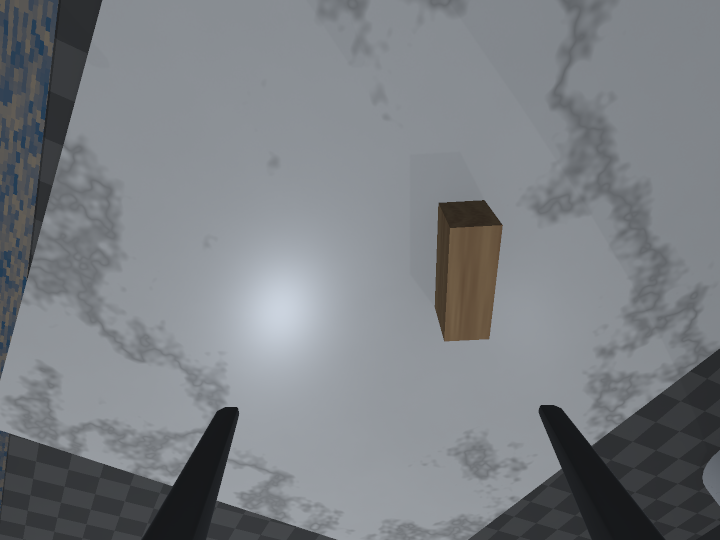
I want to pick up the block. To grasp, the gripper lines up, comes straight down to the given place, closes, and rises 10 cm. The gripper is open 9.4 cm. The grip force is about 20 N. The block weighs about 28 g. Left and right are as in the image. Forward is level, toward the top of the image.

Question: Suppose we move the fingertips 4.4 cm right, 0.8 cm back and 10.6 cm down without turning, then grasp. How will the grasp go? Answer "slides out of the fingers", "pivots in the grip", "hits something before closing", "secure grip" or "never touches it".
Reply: secure grip
